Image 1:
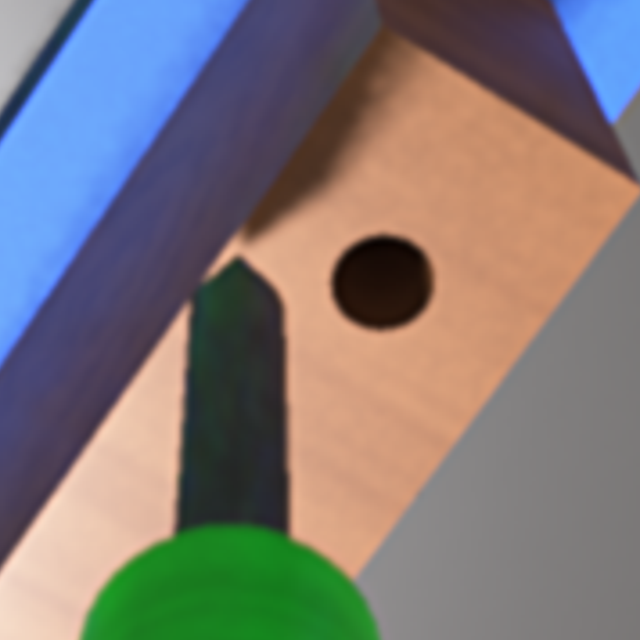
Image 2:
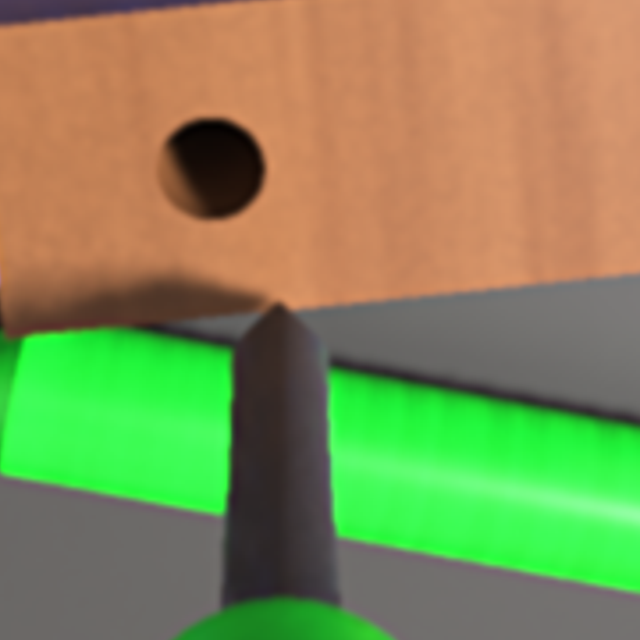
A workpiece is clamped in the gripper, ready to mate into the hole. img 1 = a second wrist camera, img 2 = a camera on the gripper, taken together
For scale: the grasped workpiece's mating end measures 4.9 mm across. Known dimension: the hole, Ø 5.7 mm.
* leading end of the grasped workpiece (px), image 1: (238, 261)
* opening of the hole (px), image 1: (382, 283)
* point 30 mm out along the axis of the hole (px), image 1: (442, 574)
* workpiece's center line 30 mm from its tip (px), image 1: (232, 531)
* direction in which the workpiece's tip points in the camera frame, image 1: [0.00, -0.28, 0.96]
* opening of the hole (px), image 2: (211, 169)
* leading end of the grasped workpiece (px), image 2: (279, 307)
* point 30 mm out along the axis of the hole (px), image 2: (195, 388)
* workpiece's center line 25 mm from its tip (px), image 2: (280, 535)
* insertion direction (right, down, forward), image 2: [-0.04, -0.31, 0.95]
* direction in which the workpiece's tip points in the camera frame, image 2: [-0.04, -0.35, 0.93]
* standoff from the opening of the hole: 1.2 mm
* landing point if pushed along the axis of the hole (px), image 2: (278, 299)
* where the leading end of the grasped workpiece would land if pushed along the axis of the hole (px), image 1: (237, 252)

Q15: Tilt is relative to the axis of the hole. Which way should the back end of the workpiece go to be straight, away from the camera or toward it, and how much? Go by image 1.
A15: Away from the camera, 2 degrees.

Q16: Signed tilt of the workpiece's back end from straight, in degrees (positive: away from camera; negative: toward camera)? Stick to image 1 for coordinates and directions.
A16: -2°

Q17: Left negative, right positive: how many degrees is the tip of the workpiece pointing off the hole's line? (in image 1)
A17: 2°

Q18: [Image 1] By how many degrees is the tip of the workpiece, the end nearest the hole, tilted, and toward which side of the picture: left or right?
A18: 2° to the right

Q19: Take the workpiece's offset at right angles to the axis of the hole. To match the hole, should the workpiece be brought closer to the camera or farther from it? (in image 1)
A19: Farther

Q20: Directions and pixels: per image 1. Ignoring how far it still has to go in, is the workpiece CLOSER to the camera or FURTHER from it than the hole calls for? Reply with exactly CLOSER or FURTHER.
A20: CLOSER

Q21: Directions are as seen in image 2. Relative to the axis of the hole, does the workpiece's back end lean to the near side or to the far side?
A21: far side

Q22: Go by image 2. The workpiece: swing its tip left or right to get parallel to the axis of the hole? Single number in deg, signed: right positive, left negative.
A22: 0
